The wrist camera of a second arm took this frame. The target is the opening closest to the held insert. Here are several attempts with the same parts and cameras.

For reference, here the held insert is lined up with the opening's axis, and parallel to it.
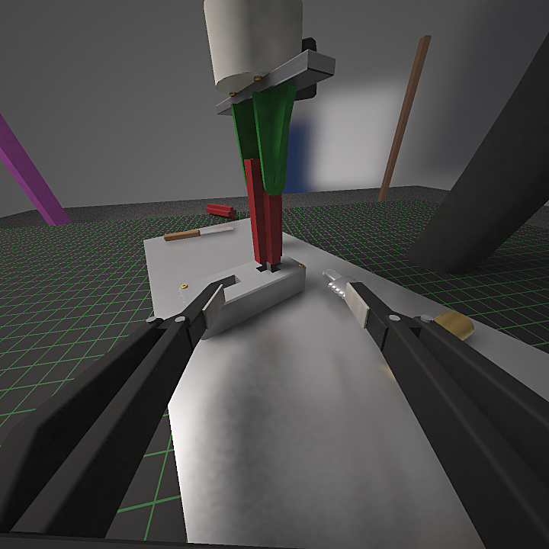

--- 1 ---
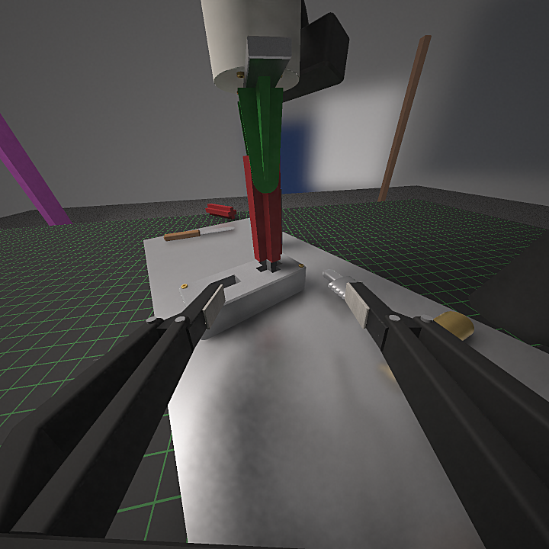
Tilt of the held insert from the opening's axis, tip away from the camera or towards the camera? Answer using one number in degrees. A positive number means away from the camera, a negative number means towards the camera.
0
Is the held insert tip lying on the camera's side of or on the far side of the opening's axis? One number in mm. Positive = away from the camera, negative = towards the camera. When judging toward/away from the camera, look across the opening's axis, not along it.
0
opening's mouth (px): (269, 265)

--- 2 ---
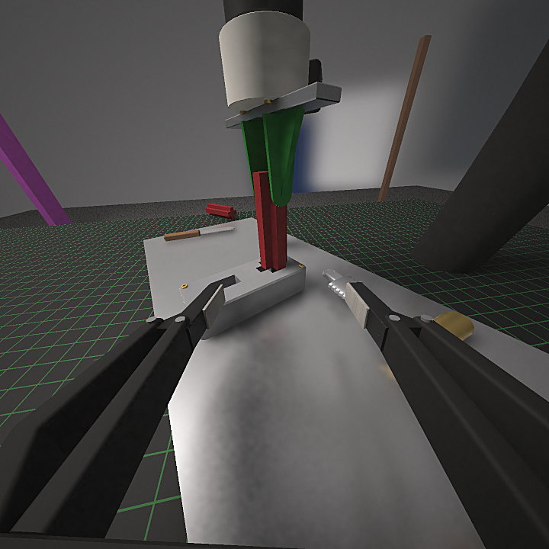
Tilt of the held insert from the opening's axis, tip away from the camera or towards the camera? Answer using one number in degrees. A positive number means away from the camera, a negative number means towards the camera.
0
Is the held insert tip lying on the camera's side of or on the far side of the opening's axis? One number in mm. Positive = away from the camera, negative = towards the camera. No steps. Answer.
3
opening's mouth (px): (269, 265)

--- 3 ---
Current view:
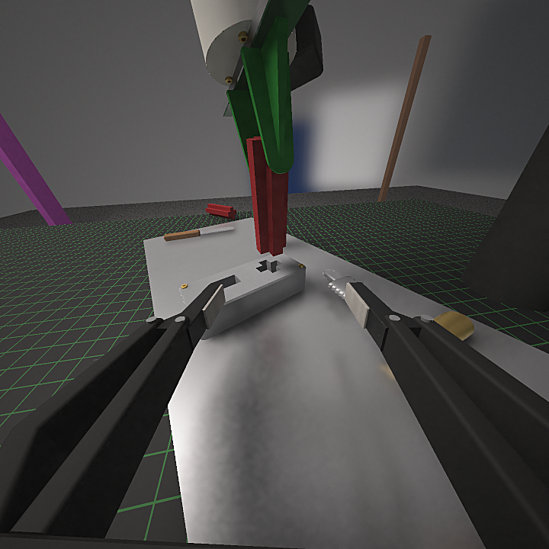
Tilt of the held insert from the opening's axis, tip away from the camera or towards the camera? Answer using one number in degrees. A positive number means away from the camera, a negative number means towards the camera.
9
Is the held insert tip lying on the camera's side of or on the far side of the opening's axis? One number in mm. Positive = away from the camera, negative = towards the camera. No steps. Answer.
-2
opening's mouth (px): (269, 265)

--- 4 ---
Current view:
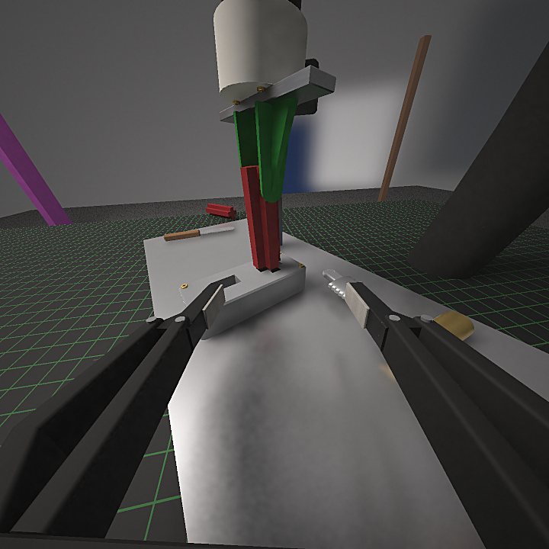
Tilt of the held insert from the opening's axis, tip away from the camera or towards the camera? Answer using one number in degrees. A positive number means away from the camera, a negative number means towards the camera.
0
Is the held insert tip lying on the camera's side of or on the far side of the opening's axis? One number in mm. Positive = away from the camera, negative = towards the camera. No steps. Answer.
-1
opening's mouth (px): (269, 265)

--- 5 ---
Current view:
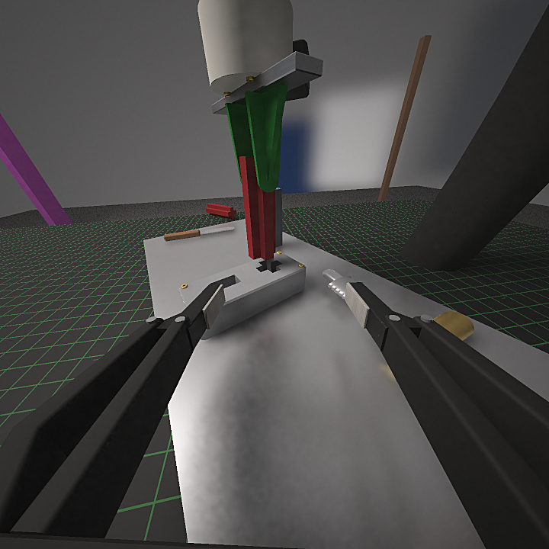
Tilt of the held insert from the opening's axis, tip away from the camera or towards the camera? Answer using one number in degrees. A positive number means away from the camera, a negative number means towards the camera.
0
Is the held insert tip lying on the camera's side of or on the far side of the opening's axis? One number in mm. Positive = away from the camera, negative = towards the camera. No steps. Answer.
6
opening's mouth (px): (269, 265)

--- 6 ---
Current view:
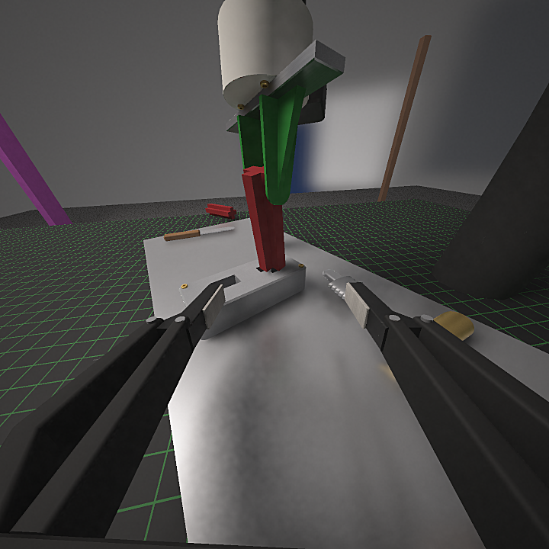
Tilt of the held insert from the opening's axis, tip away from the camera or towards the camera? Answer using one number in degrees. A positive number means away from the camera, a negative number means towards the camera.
11
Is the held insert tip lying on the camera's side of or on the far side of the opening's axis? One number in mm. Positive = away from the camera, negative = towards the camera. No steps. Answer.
-2
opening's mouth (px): (269, 265)

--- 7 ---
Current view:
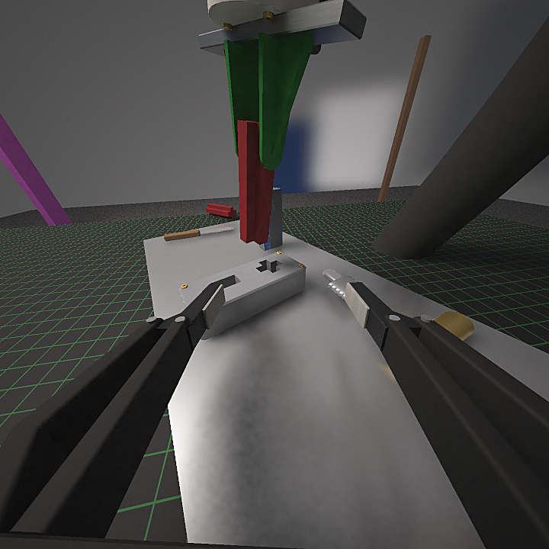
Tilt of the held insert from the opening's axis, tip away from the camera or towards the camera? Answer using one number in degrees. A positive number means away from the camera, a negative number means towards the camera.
9
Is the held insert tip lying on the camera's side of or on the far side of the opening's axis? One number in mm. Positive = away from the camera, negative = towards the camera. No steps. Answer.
5
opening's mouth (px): (269, 265)
